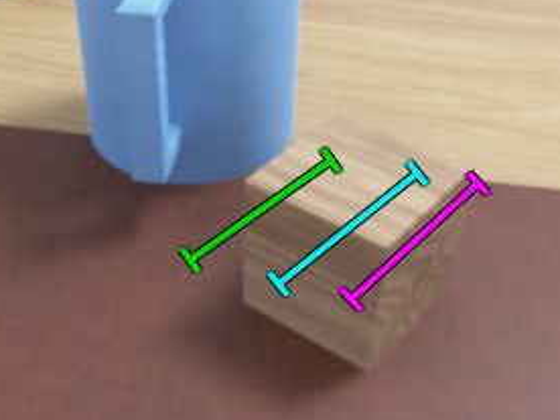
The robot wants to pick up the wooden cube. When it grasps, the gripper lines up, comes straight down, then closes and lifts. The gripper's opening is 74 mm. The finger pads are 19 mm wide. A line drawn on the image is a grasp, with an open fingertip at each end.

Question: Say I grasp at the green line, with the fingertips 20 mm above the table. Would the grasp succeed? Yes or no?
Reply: No
